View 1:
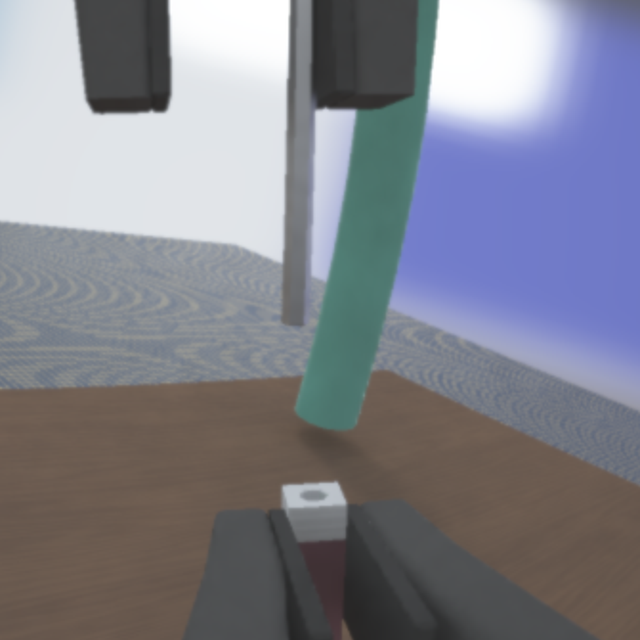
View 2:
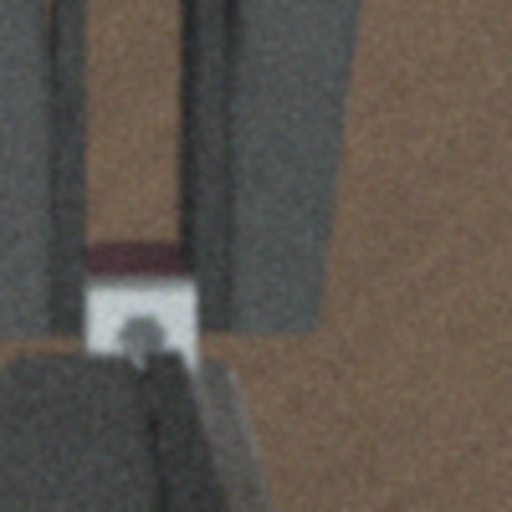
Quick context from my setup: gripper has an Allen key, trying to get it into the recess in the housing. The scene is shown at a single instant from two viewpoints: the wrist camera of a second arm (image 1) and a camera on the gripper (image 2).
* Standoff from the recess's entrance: 25.6 mm
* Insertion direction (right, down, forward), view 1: [0.02, 0.99, 0.13]
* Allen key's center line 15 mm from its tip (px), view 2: (224, 437)
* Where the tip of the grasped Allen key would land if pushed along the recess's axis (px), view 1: (294, 502)
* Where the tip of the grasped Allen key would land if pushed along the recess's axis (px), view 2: (181, 309)
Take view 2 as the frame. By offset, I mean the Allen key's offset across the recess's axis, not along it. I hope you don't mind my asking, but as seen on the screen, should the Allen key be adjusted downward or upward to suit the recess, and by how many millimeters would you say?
Downward, 2.2 mm
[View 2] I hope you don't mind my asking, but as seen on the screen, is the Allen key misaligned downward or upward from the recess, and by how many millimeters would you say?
Upward, 2.2 mm
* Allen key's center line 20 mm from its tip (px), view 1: (299, 168)
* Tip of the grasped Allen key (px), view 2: (211, 382)
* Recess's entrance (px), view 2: (142, 338)
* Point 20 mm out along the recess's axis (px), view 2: (160, 397)
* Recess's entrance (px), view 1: (313, 494)
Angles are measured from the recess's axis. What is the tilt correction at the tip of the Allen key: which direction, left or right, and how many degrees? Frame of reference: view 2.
Left, 2°
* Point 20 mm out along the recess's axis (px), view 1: (315, 359)
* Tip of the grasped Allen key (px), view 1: (295, 323)
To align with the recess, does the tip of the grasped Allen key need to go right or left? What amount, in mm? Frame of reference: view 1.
2.6 mm right
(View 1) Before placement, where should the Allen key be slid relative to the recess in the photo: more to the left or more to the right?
It should be slid more to the right.
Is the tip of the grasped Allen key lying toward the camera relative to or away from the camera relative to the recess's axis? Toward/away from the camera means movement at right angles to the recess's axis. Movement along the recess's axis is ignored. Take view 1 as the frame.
Toward
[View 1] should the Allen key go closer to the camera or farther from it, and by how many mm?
farther from the camera, 2.6 mm
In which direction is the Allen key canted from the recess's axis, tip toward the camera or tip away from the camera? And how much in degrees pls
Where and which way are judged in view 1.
0°
